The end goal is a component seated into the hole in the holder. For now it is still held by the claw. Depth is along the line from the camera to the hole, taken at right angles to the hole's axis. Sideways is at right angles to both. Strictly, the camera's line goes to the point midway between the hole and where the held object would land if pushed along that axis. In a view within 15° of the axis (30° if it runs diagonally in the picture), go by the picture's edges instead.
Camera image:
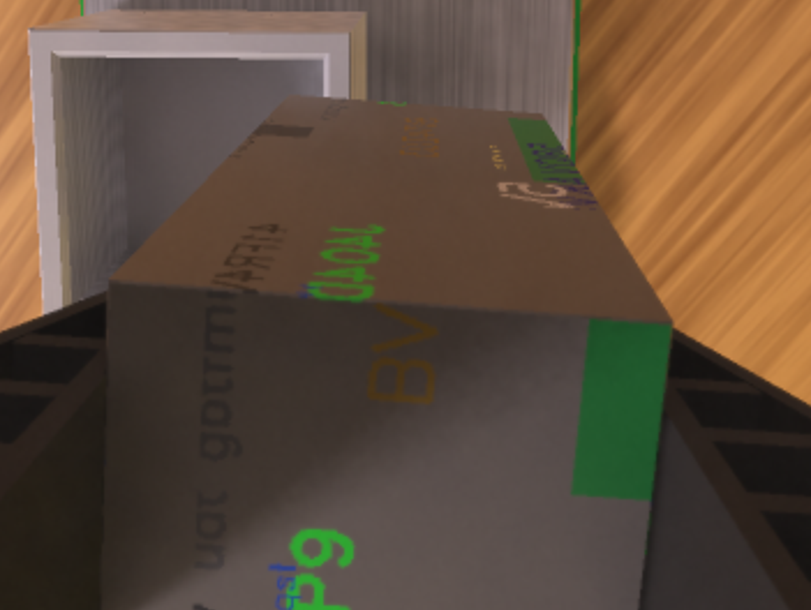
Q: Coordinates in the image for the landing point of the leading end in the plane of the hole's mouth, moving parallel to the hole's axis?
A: [408, 194]
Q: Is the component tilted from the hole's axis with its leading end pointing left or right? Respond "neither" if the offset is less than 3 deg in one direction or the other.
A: neither
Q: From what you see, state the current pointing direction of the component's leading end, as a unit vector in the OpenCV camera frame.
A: [0.01, -0.15, 0.99]
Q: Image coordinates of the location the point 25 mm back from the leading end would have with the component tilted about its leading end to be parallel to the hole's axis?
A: [404, 289]
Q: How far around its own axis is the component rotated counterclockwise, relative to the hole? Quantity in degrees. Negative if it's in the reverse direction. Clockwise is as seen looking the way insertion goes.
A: -3.8
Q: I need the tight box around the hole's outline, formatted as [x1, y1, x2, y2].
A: [57, 57, 323, 311]
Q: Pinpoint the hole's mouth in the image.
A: [193, 187]
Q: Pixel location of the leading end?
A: [406, 226]
